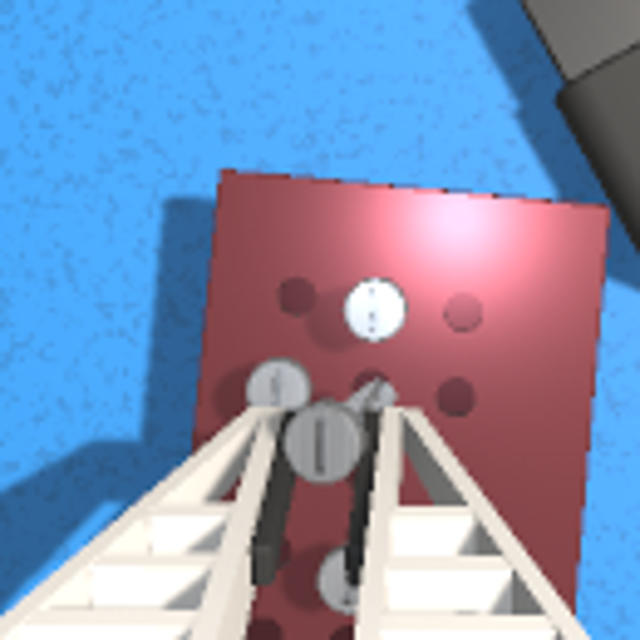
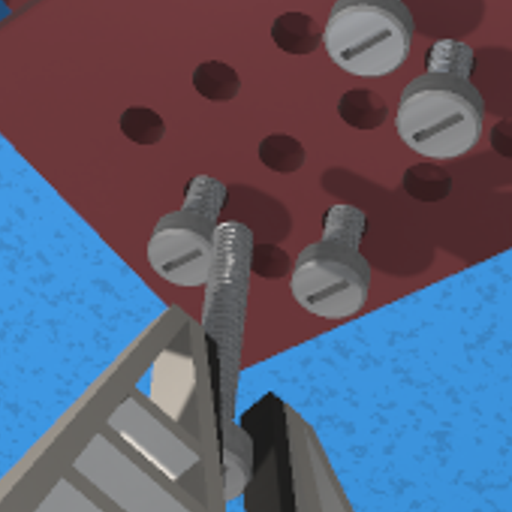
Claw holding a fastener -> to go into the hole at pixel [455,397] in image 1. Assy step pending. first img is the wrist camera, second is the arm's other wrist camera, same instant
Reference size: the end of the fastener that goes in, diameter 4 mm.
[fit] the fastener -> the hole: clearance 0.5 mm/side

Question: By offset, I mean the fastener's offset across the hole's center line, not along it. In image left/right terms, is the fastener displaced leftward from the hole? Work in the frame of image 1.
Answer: Yes
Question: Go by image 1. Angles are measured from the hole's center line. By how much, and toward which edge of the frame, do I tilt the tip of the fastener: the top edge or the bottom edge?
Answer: 2° toward the bottom edge
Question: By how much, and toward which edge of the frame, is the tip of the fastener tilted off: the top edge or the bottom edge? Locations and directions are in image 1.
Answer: 2° toward the top edge
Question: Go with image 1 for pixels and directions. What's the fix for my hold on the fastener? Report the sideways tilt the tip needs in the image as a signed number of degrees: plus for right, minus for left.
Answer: -8°
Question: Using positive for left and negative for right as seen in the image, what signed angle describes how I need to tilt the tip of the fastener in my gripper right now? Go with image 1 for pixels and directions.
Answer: 8°
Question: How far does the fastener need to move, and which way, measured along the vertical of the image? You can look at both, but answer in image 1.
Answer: 2.0 mm toward the bottom
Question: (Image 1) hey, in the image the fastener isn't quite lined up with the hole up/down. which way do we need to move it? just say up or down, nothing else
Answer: down
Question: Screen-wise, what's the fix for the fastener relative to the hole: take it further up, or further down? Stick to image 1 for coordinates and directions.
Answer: Take it further down on the screen.
